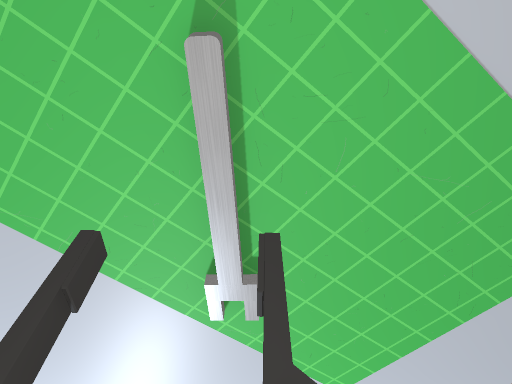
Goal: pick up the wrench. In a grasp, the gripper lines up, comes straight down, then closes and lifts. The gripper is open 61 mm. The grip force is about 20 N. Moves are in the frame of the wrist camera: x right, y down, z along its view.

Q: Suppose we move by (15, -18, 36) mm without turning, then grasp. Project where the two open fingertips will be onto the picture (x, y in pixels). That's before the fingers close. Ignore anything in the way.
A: (164, 196) and (288, 198)

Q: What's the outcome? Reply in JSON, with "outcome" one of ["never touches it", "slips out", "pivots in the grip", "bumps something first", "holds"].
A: {"outcome": "holds"}

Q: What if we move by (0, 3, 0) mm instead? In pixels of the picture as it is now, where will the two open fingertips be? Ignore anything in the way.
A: (104, 250) and (258, 253)

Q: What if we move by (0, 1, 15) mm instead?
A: (118, 239) and (258, 241)

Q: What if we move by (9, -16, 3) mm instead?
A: (130, 202) and (281, 204)

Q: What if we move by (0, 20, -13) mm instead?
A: (89, 302) and (259, 305)
